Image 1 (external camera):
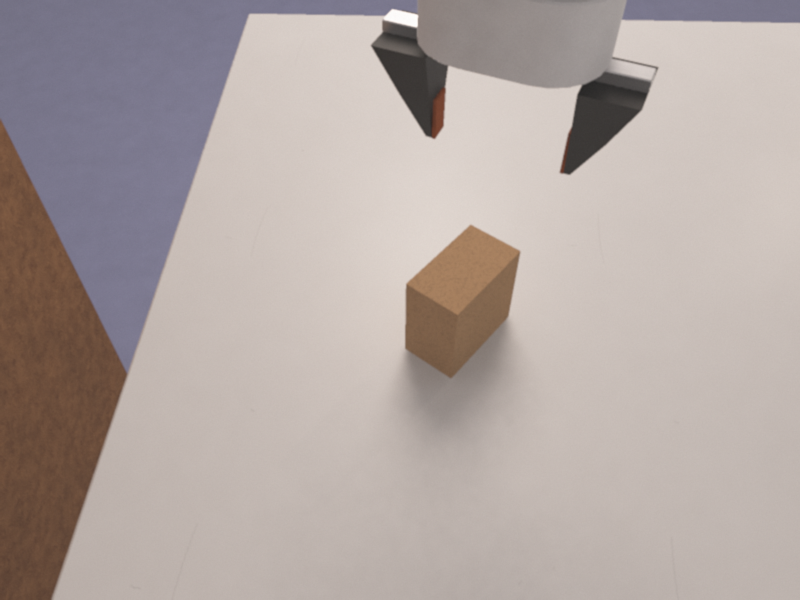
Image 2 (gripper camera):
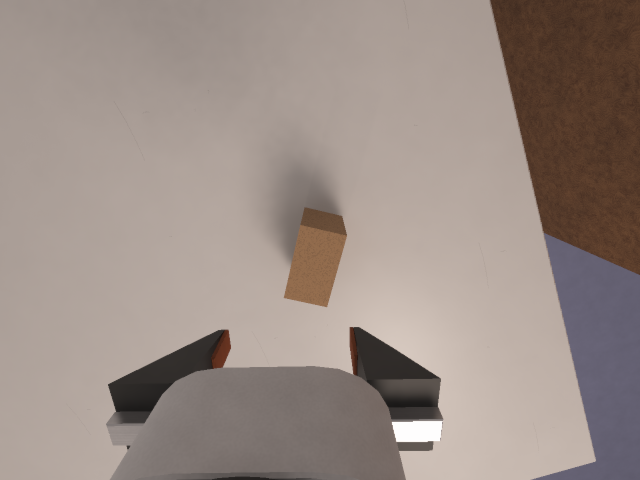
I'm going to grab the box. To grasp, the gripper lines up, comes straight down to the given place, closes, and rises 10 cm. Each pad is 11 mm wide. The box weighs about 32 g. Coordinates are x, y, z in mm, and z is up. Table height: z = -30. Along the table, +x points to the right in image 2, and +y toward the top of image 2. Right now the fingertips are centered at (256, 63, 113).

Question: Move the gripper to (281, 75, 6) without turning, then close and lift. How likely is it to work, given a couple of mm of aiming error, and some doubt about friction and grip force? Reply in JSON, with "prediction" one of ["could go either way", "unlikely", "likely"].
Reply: {"prediction": "could go either way"}

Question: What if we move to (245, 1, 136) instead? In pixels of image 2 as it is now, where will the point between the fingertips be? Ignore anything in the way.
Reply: (265, 471)

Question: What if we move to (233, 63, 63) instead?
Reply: (261, 291)
